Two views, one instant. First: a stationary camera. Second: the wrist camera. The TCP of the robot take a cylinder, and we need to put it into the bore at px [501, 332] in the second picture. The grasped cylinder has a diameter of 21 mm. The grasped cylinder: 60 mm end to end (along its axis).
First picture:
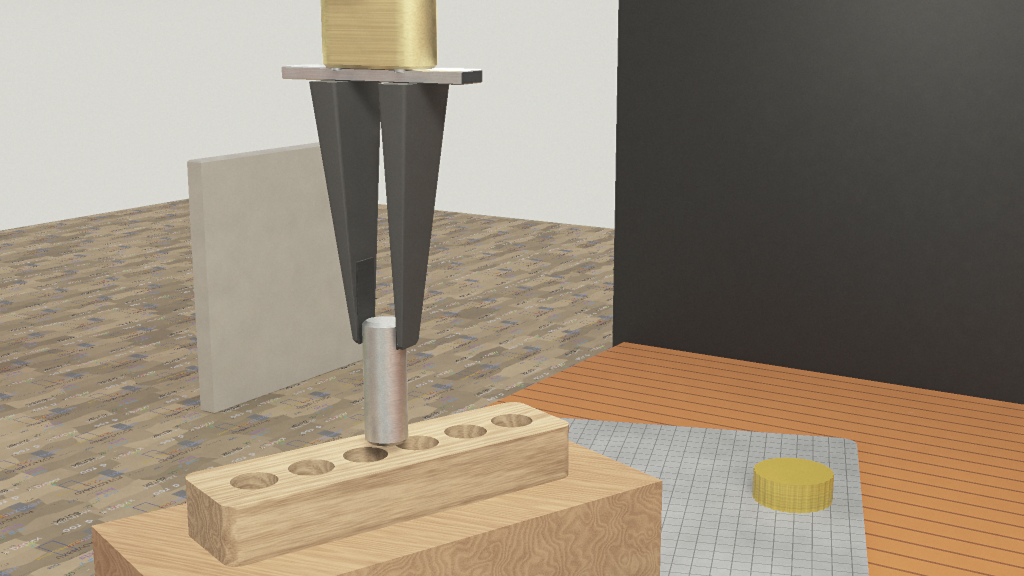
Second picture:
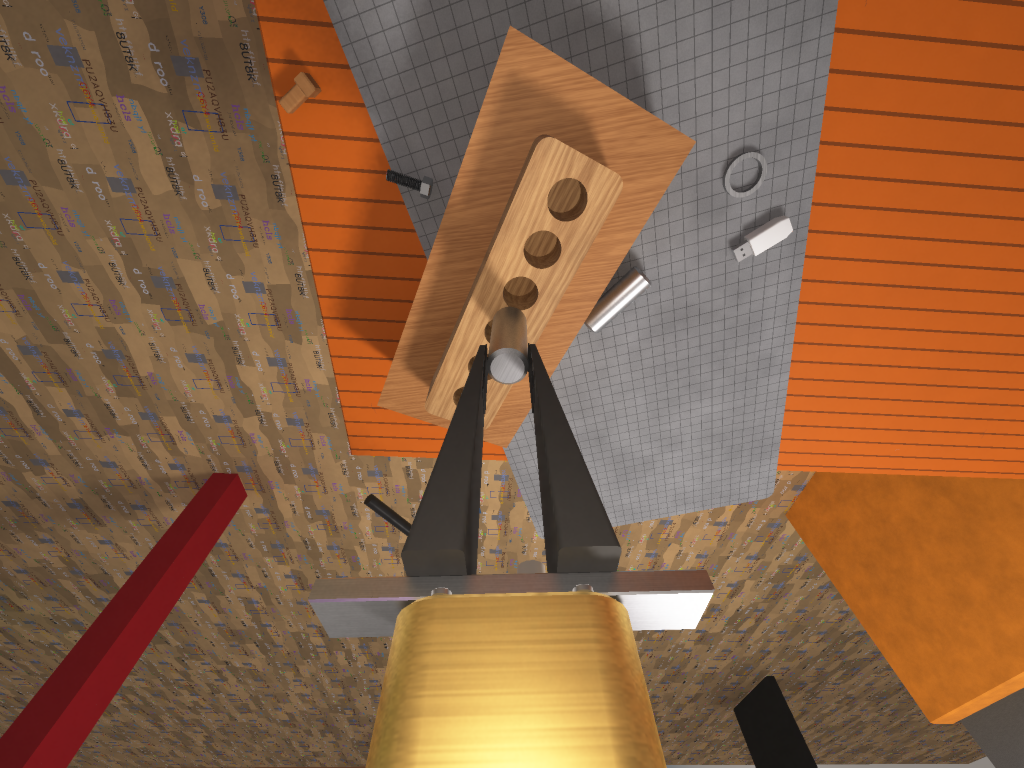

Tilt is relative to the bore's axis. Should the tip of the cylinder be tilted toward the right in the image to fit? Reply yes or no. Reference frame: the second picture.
no
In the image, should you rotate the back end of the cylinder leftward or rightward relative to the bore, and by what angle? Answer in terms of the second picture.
Rightward, 2°
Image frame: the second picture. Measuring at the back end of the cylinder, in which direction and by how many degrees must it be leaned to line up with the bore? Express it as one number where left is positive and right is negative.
-2°
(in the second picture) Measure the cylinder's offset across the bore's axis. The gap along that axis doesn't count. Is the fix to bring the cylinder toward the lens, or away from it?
Away from the lens, 10.1 mm.
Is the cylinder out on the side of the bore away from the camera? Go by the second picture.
No
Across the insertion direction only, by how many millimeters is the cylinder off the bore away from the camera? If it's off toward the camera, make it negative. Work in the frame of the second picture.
-10.1 mm
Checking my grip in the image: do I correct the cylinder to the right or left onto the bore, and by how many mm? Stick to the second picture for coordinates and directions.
Left, 5.5 mm
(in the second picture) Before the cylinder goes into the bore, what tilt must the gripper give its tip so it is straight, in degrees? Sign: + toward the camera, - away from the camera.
+3°
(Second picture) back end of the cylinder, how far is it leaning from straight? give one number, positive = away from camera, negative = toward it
-3°
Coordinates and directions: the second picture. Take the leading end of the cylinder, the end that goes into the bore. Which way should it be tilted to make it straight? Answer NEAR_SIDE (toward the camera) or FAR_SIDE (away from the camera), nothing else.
NEAR_SIDE
